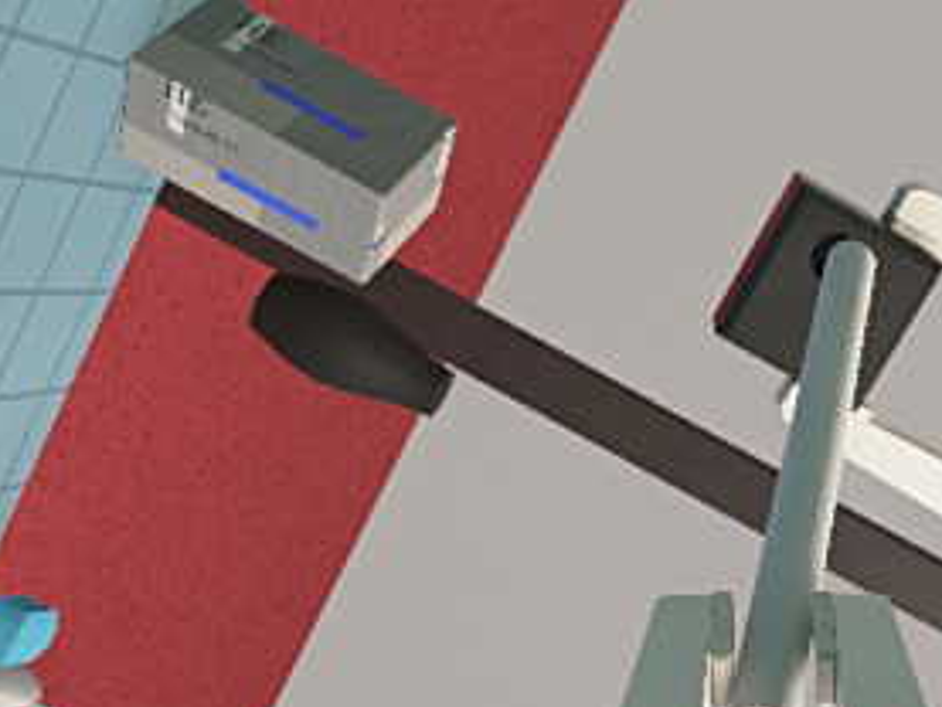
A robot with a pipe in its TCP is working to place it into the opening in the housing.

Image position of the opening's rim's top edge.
(836, 233)

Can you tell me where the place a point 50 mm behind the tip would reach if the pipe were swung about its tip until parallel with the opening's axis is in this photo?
(890, 335)

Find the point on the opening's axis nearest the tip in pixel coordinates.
(844, 274)

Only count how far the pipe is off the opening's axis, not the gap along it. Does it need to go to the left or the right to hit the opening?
left

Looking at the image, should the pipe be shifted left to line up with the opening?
Yes

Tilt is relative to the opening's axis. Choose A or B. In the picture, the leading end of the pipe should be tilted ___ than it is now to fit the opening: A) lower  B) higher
A

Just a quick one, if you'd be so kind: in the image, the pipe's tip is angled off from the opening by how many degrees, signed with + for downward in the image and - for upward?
-16°

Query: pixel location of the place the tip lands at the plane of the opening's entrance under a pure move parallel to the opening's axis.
(842, 247)

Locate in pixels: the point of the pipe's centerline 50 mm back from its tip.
(815, 441)

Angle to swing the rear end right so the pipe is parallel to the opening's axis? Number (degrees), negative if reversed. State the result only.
10

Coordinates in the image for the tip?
(850, 262)

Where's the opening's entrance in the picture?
(836, 259)

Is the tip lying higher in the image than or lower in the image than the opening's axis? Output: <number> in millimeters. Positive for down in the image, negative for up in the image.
-2

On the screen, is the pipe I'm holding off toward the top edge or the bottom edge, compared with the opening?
top

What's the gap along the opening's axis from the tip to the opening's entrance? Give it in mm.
Hard to tell from nearly end-on: about 0 to 22 mm. A side view would help.

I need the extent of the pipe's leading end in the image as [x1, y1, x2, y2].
[827, 240, 874, 284]
